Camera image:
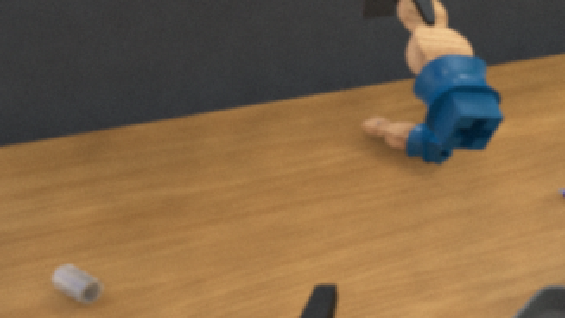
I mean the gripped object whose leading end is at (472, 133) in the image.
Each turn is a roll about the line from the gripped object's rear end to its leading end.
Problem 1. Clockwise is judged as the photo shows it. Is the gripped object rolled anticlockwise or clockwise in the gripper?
clockwise
